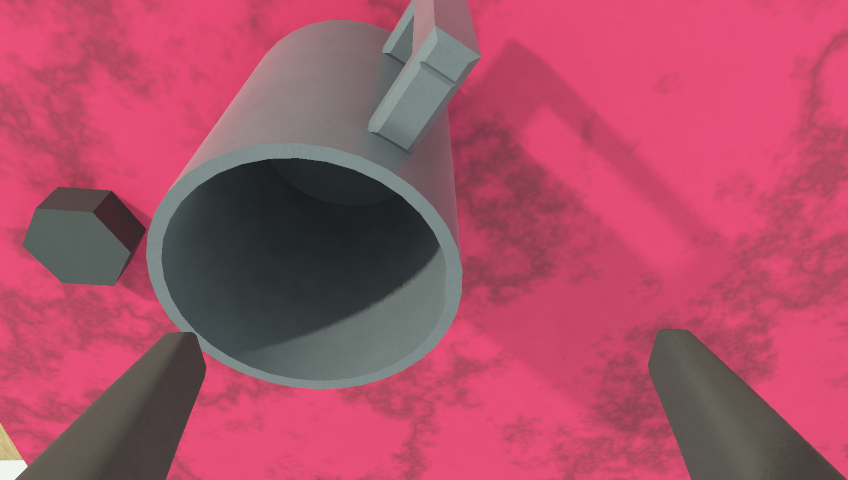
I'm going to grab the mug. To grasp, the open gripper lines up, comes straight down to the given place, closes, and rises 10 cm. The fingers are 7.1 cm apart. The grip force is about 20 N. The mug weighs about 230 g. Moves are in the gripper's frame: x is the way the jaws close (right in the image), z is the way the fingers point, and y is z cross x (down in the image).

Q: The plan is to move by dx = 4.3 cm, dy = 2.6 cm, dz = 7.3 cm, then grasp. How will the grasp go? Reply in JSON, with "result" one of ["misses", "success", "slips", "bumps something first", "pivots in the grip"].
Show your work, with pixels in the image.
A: Open fingertips: [453, 227] and [701, 225]
Their height above the table: 7.0 cm
Way in: a finger hits the mug at [458, 277].
Answer: {"result": "bumps something first"}

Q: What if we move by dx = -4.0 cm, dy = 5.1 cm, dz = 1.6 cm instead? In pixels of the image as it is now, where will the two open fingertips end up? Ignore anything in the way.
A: [100, 457] and [406, 455]
